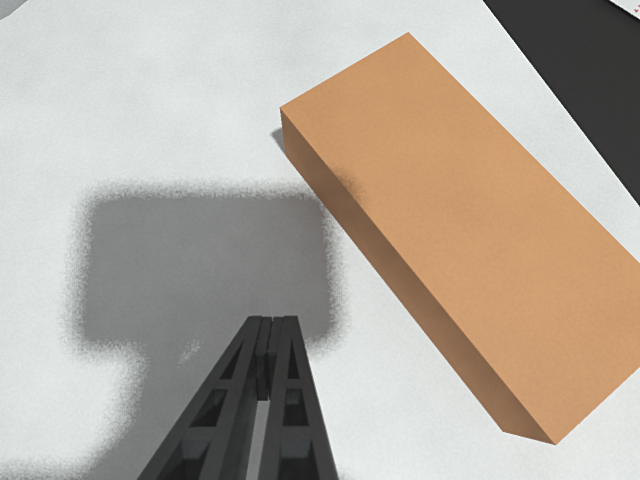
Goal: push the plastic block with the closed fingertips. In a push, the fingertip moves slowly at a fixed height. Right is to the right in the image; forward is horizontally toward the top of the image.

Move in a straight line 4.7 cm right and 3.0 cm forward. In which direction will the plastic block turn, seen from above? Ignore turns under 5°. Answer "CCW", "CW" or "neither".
neither
